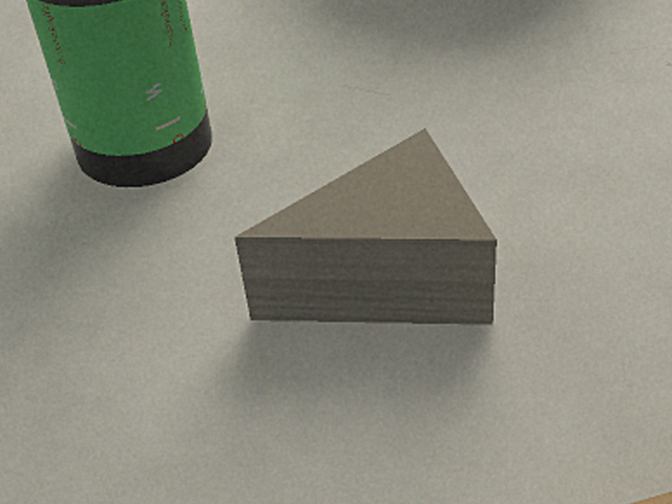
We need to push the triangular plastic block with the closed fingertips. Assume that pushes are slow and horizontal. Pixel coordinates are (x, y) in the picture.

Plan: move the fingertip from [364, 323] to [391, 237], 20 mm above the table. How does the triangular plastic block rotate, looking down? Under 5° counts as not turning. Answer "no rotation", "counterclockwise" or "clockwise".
no rotation

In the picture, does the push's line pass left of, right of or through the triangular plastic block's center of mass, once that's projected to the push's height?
Through it
